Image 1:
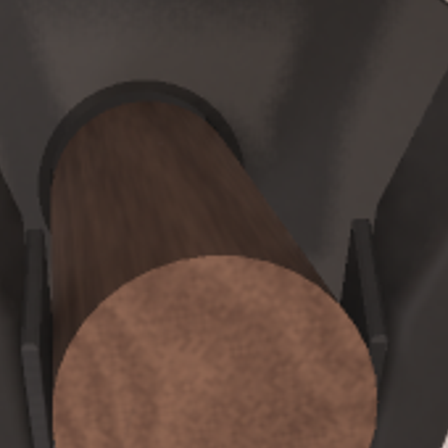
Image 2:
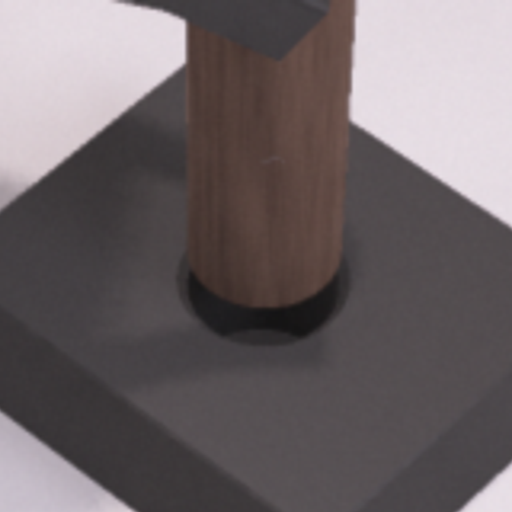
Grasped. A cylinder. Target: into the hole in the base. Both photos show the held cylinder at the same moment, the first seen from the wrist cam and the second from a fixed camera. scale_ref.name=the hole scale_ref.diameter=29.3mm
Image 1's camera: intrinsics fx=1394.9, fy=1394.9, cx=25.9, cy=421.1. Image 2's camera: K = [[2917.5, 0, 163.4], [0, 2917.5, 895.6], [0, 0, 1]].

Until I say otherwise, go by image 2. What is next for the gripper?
It's lined up and straight, so push it straight in.
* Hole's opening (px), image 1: (141, 185)
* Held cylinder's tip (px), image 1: (145, 196)
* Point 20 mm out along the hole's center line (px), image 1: (150, 212)
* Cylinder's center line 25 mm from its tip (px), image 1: (156, 233)
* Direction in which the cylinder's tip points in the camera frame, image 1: [0.02, -0.35, 0.94]
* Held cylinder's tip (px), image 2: (264, 247)
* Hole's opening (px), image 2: (263, 279)
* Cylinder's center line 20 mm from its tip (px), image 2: (266, 173)
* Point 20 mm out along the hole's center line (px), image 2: (265, 206)
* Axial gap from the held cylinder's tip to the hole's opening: 9 mm
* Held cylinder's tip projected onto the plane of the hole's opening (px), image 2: (263, 279)
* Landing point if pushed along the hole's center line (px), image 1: (141, 185)
